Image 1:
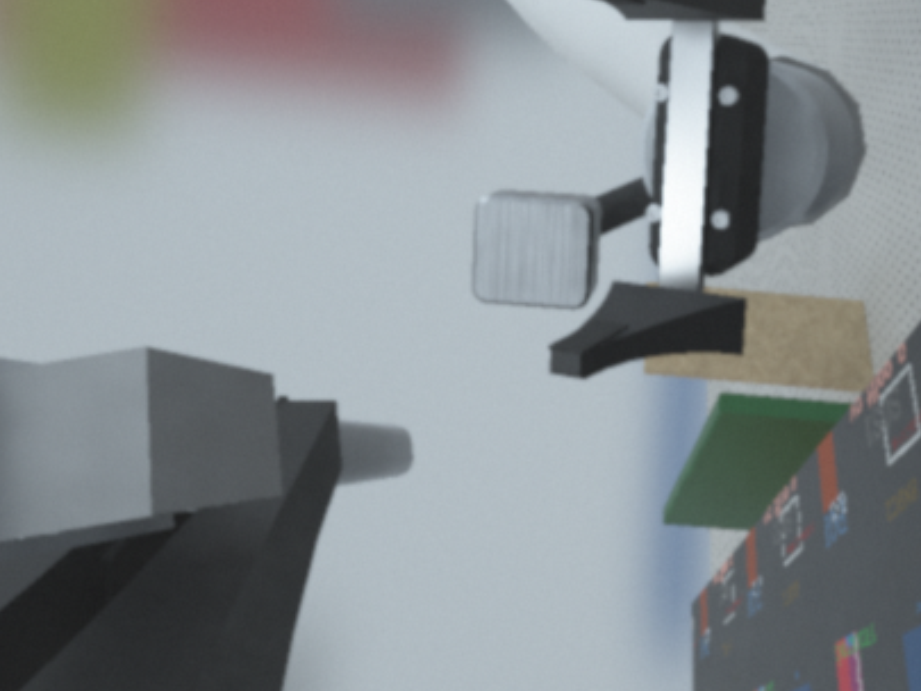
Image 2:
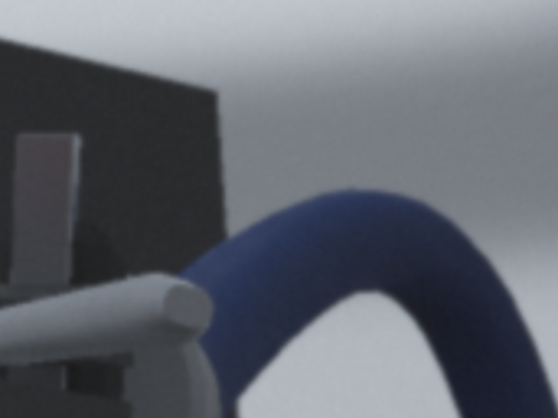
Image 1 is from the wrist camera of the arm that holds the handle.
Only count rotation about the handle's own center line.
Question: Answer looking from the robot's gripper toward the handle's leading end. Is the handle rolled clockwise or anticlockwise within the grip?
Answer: anticlockwise

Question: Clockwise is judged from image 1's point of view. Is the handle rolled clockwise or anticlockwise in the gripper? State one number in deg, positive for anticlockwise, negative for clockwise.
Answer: 9

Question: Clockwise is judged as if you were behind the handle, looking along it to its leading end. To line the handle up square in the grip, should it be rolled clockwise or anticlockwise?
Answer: clockwise
